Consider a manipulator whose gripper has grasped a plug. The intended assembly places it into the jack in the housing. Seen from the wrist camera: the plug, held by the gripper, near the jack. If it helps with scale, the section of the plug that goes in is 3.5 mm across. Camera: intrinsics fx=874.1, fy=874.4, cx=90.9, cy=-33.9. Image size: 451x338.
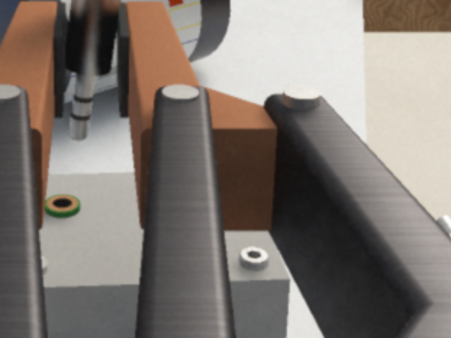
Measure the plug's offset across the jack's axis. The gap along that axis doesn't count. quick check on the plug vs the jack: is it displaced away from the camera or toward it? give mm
toward the camera, 18 mm
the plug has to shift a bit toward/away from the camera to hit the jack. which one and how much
away, 18 mm
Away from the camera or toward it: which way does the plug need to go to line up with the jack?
away
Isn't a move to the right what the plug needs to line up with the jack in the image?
No
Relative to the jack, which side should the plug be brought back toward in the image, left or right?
Left
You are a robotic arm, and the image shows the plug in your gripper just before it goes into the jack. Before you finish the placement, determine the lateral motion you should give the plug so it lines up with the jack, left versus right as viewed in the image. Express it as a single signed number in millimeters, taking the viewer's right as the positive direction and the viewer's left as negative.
-3 mm
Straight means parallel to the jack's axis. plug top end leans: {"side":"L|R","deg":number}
{"side":"R","deg":7}
